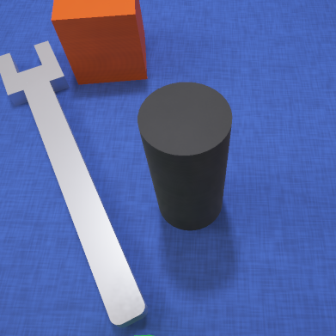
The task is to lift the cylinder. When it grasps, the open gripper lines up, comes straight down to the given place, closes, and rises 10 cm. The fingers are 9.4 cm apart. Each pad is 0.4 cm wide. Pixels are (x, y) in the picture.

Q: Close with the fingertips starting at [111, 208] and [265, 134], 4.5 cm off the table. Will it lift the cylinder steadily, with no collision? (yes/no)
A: yes
